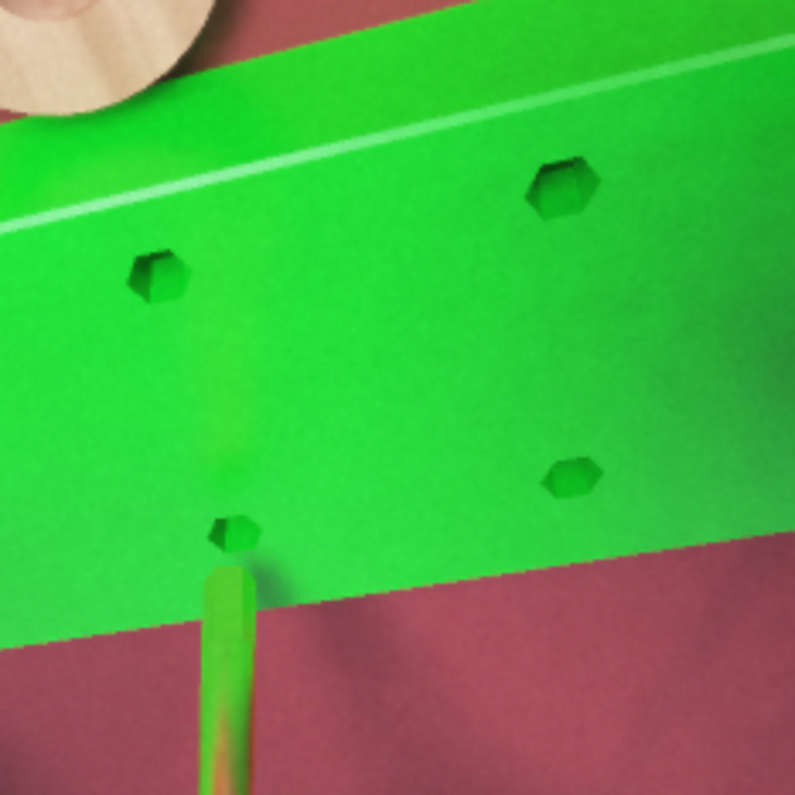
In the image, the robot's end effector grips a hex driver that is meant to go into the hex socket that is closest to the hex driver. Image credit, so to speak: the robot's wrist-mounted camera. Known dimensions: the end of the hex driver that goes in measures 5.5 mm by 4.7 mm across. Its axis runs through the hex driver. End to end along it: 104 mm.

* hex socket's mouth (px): (235, 534)
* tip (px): (229, 578)
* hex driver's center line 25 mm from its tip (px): (226, 776)
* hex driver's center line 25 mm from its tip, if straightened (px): (229, 773)
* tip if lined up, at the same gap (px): (235, 585)
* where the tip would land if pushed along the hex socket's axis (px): (229, 527)
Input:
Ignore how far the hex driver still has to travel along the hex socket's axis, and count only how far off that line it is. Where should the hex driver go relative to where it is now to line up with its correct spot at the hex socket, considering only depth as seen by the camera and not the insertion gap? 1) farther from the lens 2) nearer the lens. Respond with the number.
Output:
1
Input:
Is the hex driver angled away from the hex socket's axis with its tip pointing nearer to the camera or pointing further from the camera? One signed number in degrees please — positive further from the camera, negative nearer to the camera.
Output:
-1
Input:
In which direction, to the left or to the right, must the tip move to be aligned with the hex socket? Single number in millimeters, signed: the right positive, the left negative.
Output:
+1
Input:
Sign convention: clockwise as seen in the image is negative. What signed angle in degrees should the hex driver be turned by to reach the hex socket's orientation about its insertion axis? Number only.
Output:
12
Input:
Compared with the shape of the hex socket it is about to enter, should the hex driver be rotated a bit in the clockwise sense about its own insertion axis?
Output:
No
